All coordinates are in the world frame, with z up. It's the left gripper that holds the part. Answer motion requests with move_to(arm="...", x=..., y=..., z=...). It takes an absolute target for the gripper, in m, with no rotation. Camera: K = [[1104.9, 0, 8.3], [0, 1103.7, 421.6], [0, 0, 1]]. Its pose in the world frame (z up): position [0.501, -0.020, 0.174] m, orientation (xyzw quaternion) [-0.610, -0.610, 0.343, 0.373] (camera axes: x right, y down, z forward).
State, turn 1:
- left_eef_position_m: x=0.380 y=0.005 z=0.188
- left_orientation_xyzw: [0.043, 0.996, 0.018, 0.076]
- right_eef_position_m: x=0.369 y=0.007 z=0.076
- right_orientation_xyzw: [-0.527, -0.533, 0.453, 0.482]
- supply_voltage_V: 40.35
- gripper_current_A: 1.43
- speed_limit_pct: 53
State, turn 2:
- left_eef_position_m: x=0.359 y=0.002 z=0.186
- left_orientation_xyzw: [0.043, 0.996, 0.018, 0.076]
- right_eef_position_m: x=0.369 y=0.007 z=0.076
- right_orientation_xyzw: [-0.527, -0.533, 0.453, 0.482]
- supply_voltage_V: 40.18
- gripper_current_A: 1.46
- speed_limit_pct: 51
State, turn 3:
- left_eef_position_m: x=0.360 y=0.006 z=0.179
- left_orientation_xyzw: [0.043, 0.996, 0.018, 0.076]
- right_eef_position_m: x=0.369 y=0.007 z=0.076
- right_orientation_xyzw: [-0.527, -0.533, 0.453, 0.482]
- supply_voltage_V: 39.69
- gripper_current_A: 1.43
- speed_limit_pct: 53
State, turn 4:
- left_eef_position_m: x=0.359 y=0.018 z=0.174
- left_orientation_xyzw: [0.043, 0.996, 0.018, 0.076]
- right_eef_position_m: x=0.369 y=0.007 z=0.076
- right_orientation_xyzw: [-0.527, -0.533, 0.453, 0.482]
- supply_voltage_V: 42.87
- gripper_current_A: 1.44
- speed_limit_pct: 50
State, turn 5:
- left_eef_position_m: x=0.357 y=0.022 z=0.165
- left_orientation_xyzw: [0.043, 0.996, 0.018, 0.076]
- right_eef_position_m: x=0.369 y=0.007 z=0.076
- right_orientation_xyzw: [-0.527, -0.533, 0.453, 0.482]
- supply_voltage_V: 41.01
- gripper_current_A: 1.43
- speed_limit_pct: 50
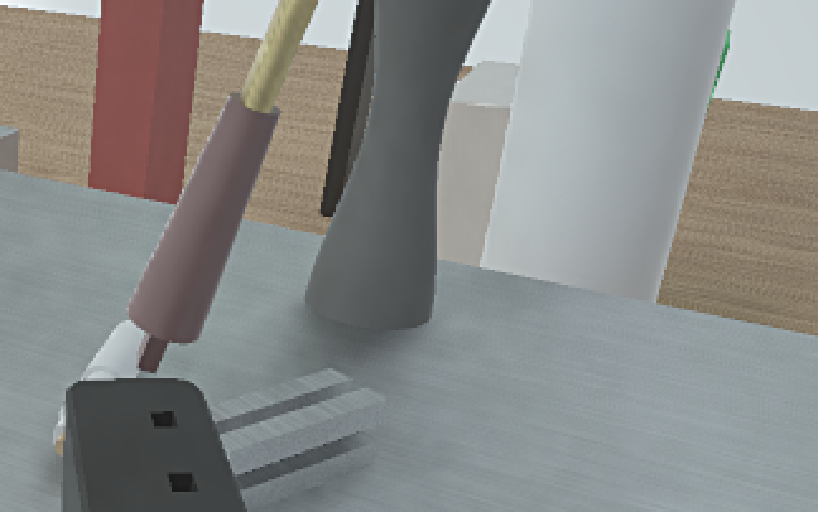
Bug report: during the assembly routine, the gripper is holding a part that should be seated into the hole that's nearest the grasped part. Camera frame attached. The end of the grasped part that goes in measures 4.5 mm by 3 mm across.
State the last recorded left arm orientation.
[0.043, 0.996, 0.018, 0.076]
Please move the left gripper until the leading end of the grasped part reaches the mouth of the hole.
move_to(arm="left", x=0.361, y=0.025, z=0.158)
